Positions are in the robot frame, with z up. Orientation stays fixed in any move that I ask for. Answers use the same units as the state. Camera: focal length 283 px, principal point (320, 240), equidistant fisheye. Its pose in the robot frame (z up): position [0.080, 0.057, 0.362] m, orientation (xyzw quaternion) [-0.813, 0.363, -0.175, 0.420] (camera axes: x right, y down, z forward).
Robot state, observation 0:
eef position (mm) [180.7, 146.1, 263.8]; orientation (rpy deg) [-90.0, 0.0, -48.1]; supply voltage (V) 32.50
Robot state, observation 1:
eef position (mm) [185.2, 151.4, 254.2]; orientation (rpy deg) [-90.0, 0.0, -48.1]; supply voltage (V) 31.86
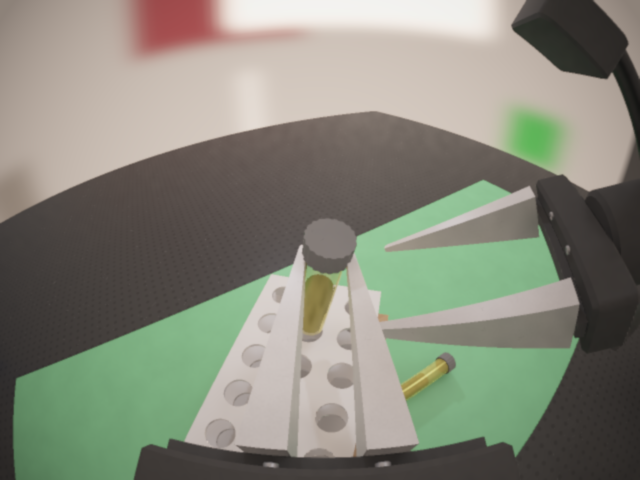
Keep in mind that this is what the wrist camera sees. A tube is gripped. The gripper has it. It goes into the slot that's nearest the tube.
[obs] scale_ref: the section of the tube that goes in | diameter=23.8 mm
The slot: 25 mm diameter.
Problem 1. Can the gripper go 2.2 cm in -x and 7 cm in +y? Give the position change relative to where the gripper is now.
[-22.0, 70.0, 0.0]
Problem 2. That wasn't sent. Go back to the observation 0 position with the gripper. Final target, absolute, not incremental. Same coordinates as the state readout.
[180.7, 146.1, 263.8]
